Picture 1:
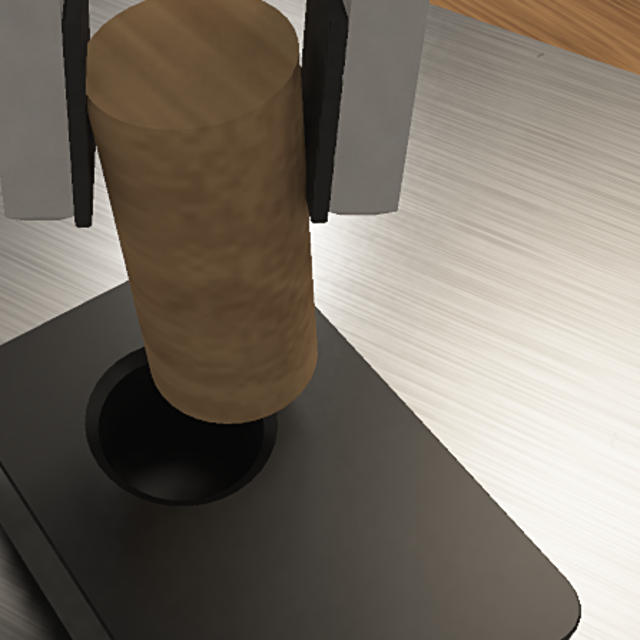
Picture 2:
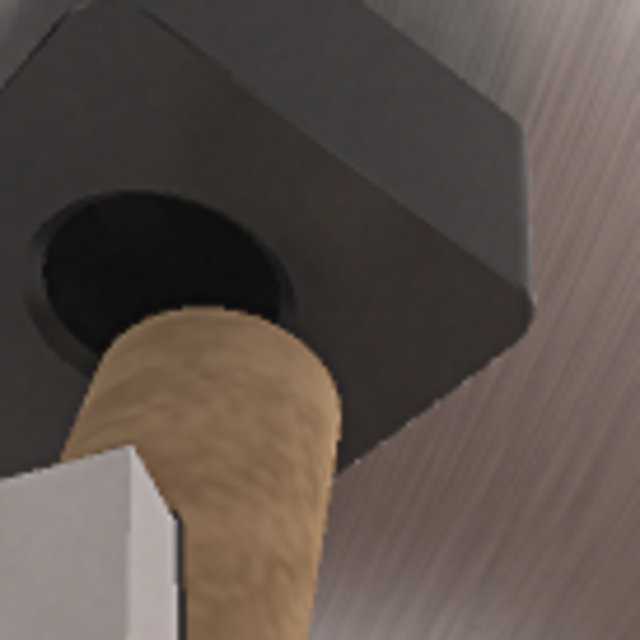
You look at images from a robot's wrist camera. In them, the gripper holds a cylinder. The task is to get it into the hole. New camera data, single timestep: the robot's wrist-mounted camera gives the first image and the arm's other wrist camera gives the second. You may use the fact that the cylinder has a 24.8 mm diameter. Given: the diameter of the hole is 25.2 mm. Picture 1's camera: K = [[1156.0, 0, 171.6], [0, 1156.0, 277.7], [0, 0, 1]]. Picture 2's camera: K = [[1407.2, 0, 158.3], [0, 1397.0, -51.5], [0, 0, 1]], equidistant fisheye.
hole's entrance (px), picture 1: [181, 419]
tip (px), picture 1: [233, 353]
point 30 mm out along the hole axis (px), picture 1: [183, 298]
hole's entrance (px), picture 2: [156, 303]
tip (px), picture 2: [215, 411]
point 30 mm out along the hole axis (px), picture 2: [88, 519]
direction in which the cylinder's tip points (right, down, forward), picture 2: [0.19, -0.30, 0.93]
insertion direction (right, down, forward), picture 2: [0.19, -0.44, 0.88]
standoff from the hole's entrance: 9 mm
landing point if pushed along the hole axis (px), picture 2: [230, 348]
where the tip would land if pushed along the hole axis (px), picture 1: [230, 388]
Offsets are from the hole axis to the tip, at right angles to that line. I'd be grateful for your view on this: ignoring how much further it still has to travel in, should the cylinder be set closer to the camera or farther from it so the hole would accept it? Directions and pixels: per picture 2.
closer
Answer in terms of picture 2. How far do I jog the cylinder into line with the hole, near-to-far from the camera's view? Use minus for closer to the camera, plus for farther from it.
-4 mm
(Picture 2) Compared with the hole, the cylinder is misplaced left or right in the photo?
Right
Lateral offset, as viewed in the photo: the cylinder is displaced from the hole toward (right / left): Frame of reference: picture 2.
Right
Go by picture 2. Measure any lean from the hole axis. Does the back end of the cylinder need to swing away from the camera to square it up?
Yes
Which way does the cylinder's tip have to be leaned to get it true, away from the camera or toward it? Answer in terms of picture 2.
Toward
